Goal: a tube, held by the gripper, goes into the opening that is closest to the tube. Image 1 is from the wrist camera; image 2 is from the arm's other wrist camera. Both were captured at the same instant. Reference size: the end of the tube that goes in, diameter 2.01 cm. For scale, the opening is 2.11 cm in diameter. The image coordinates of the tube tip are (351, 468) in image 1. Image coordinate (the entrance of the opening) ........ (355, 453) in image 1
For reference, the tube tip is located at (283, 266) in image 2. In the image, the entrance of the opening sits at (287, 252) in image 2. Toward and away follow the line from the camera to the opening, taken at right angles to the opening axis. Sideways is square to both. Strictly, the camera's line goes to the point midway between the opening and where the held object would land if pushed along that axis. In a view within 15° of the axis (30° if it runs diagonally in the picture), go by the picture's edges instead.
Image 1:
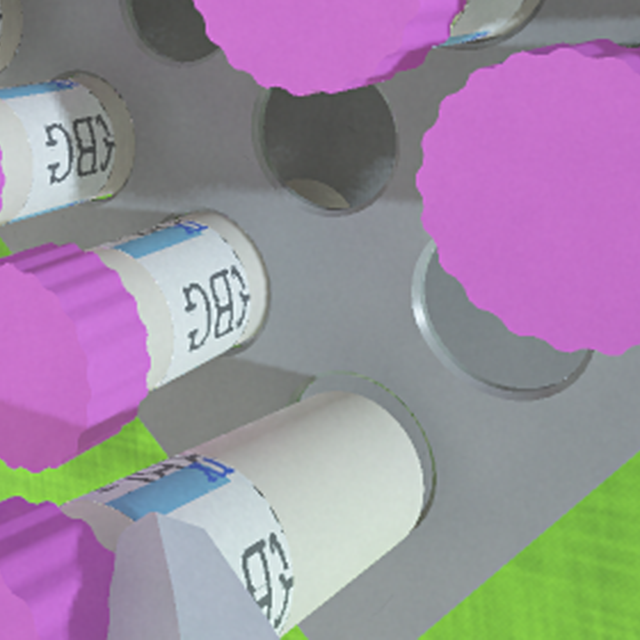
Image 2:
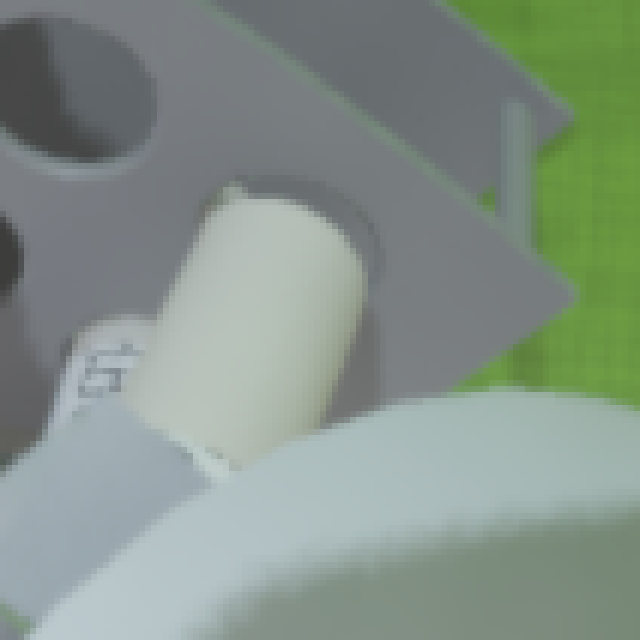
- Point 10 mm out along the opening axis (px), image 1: (321, 481)
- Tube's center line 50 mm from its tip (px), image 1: (144, 592)
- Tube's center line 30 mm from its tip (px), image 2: (203, 448)
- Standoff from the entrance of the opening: 4 mm
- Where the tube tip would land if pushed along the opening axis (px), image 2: (287, 243)
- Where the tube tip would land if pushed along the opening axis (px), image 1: (364, 457)
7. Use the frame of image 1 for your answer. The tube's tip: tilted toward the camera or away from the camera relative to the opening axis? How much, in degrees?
Away, 7 deg
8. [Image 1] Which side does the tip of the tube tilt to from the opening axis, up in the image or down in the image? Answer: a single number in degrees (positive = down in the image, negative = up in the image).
4
